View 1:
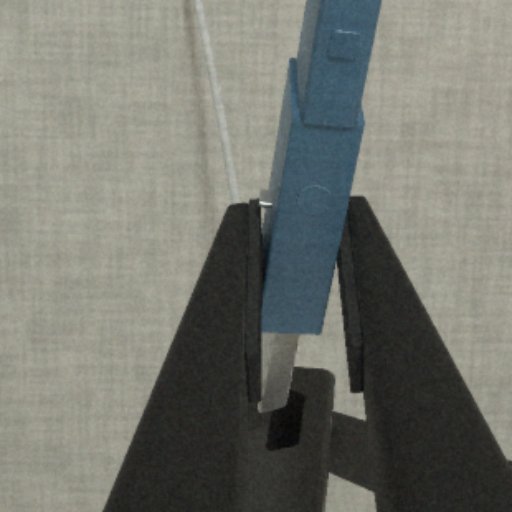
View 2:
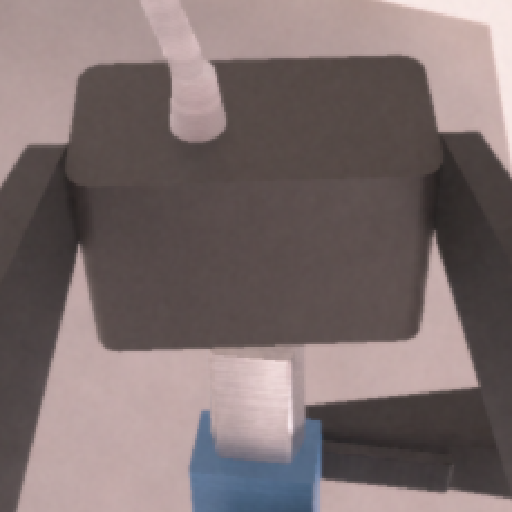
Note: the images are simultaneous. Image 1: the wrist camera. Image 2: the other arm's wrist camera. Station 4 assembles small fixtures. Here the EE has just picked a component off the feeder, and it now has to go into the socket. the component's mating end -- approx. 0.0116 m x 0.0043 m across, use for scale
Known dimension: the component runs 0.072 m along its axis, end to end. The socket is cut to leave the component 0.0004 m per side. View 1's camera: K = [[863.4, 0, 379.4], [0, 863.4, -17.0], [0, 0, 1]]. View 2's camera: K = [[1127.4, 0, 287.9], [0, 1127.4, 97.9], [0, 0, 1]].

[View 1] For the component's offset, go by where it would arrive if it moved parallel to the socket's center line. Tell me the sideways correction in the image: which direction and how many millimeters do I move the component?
Right, 3 mm
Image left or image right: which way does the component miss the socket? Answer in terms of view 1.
Image left
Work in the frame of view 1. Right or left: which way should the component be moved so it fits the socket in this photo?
right
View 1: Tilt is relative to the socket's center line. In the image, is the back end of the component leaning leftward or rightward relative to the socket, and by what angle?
Rightward, 6°
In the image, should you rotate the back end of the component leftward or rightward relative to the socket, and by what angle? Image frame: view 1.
Leftward, 6°
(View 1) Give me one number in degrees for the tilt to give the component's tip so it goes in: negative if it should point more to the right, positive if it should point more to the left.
-6°
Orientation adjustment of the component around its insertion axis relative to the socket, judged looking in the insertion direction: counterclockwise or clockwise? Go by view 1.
clockwise
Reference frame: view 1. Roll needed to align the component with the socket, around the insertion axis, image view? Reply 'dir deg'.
cw 9
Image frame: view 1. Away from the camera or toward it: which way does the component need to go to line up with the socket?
away
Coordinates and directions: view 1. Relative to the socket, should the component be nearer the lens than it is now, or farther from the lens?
Farther
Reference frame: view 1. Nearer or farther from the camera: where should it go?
farther
